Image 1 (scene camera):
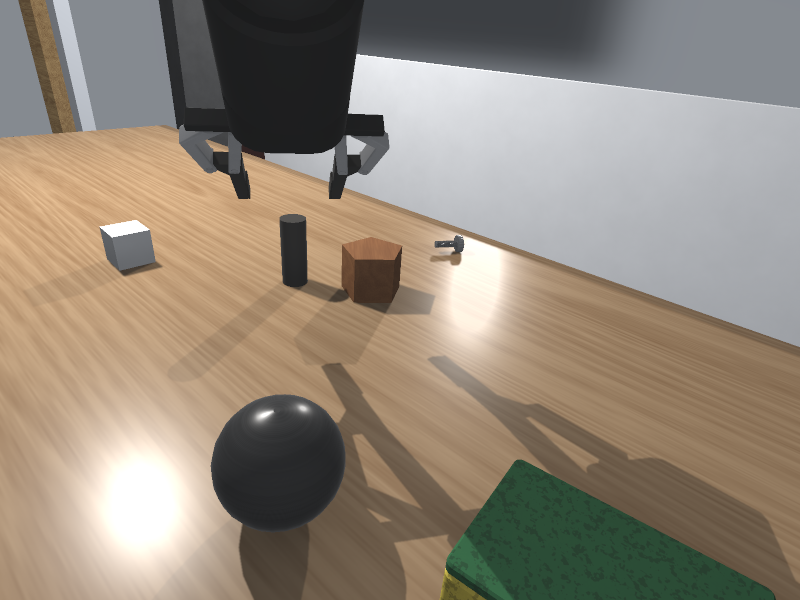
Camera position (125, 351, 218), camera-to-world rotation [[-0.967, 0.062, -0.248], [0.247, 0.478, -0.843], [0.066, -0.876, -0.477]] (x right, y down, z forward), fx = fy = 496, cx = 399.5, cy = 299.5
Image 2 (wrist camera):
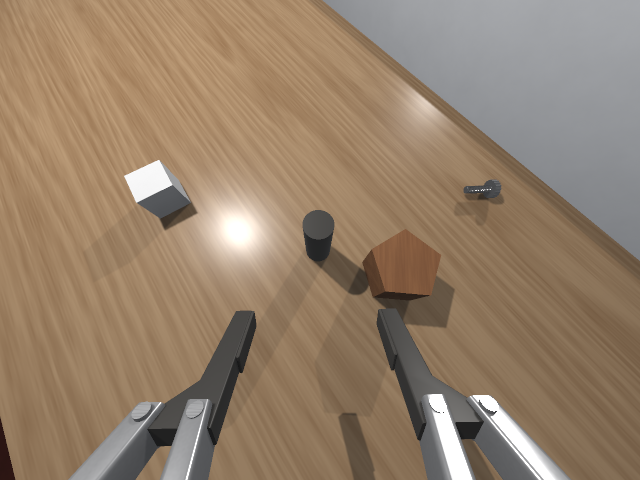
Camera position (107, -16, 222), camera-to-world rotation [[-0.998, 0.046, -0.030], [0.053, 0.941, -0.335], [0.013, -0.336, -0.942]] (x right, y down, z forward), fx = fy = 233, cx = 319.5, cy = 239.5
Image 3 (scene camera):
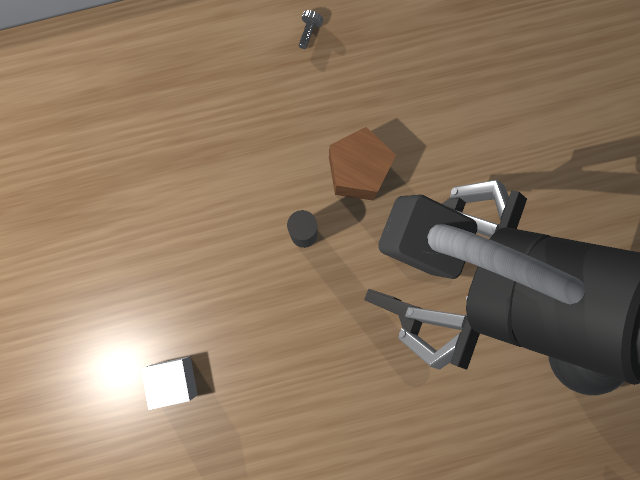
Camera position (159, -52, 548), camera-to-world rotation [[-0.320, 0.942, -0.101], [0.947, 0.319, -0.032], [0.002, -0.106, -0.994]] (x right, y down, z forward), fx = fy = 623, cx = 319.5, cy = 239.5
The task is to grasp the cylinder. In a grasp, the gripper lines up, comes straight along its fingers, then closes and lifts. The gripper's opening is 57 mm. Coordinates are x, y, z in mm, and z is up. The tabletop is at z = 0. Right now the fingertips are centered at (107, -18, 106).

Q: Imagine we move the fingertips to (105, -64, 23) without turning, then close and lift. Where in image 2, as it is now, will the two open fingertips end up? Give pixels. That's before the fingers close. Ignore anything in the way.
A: (284, 264) and (349, 263)

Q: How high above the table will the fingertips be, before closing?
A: 23 mm

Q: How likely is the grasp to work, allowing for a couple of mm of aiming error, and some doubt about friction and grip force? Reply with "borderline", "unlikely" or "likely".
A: unlikely

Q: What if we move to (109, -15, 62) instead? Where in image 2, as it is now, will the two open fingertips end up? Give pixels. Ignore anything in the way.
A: (269, 325) and (358, 324)

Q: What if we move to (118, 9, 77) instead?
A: (246, 374) and (350, 372)

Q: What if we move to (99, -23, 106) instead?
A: (273, 307) and (392, 305)

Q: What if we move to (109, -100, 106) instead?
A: (258, 171) and (355, 170)
